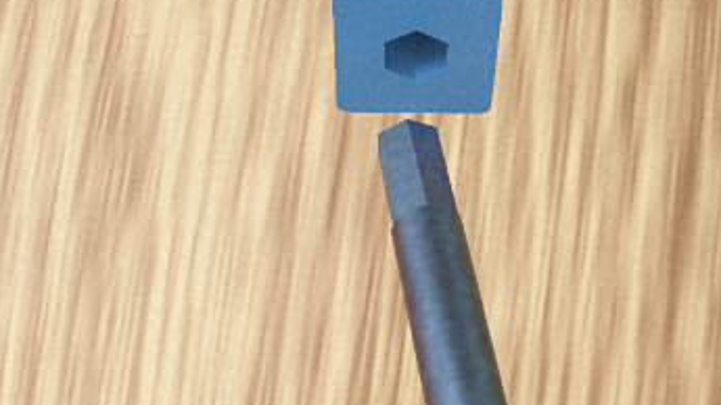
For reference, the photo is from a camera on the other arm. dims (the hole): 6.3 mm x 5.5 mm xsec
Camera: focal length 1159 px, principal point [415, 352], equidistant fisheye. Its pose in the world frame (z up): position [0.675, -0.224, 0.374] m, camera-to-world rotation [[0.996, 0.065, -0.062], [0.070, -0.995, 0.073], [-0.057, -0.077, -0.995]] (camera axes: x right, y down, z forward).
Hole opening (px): [415, 56]
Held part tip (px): [406, 139]
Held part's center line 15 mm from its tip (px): [437, 277]
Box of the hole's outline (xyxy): [384, 31, 447, 79]
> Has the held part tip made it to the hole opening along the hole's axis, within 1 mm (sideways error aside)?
No
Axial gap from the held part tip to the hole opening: 5.8 mm
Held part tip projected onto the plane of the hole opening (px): [406, 90]
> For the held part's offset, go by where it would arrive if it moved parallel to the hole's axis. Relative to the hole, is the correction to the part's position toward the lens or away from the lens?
Toward the lens
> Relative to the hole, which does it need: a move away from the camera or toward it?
toward
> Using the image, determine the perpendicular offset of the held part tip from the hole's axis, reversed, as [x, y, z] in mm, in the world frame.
[0.9, 2.0, 4.0]
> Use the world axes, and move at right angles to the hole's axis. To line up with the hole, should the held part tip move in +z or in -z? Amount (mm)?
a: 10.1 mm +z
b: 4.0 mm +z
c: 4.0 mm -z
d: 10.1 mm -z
b
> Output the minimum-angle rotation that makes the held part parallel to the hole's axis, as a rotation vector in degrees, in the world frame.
[2, -4, -9]
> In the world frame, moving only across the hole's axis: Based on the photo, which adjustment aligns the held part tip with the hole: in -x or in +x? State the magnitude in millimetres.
0.9 mm +x
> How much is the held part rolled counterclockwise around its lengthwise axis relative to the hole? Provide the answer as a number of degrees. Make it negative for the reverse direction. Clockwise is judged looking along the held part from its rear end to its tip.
1
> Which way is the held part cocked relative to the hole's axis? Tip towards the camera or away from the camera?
Away
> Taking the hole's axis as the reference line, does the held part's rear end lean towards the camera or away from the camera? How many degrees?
2° towards
